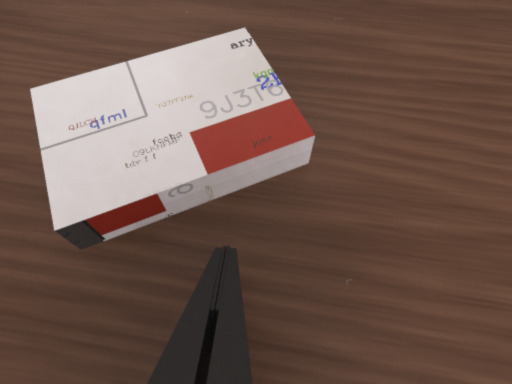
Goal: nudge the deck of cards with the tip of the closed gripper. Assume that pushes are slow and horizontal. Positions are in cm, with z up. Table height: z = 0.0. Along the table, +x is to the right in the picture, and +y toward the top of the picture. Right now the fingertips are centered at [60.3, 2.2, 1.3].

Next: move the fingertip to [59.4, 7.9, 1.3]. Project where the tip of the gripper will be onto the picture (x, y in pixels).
[209, 124]

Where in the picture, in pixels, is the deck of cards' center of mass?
[171, 126]

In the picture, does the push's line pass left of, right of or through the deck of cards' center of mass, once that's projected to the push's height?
Right of it

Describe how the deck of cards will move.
It slides, and turns counterclockwise by about 20° (seen from above).

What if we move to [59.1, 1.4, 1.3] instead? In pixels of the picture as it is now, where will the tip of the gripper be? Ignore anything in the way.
[186, 289]

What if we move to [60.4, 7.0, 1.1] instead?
[235, 146]

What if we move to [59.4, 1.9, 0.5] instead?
[200, 278]

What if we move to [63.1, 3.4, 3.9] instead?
[323, 191]

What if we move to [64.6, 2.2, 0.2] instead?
[351, 273]
